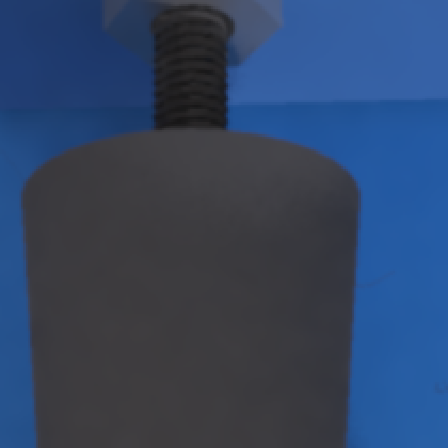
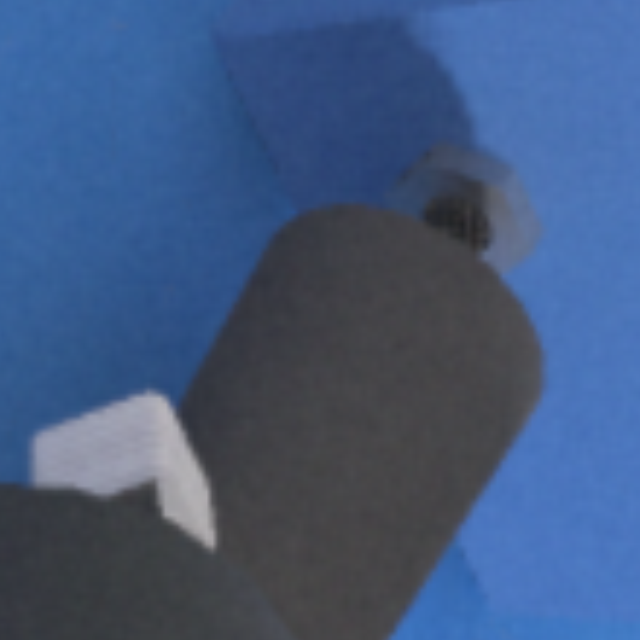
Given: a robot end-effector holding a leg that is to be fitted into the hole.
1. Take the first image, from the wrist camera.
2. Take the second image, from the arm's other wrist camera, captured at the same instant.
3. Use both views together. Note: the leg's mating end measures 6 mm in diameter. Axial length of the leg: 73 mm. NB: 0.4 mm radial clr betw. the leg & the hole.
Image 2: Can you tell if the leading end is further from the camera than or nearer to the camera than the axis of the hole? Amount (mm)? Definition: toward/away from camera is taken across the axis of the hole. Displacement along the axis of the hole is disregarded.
0.2 mm nearer
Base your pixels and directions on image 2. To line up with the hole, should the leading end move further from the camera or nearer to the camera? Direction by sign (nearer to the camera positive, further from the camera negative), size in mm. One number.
-0.2
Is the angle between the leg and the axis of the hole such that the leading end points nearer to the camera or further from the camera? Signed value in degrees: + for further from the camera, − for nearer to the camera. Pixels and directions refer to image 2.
0
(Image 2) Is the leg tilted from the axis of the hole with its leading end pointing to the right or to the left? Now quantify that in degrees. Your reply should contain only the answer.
0 degrees
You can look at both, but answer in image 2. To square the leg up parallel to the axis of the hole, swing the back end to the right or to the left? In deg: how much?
0 degrees
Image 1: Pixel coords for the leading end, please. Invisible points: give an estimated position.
[190, 29]
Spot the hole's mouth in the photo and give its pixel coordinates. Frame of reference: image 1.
[192, 28]
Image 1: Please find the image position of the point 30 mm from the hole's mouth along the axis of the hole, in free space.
[193, 401]
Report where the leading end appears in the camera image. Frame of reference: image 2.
[457, 225]
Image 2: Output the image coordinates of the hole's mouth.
[457, 225]
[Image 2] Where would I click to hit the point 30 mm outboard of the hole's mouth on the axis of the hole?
[321, 452]
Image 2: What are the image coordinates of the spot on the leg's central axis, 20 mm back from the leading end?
[371, 370]
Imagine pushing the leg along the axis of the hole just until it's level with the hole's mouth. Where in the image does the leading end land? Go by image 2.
[458, 224]
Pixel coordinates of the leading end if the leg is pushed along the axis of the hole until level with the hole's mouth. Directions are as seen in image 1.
[190, 27]
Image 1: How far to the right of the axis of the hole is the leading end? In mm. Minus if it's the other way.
-0.2
